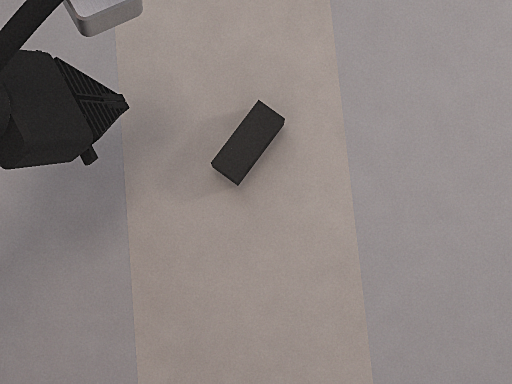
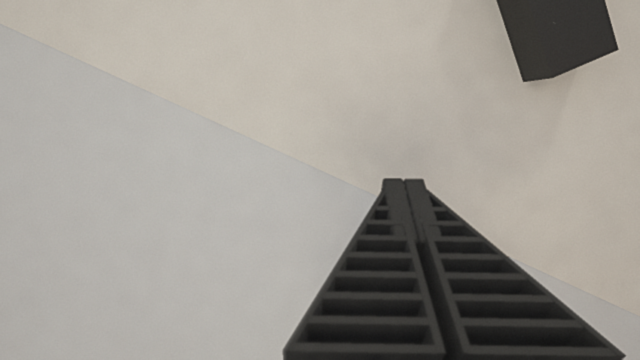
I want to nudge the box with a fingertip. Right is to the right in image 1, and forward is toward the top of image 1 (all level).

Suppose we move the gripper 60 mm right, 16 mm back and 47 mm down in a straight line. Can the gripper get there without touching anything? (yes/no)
yes
